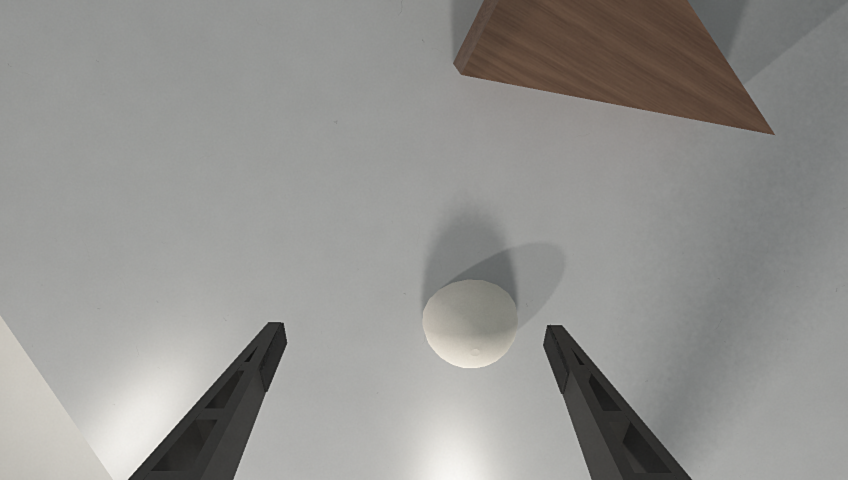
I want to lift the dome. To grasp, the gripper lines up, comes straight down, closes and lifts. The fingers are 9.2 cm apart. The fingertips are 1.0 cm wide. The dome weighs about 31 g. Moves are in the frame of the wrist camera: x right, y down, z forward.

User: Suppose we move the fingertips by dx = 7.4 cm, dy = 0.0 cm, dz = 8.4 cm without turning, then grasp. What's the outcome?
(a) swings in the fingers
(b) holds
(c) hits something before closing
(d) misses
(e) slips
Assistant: c
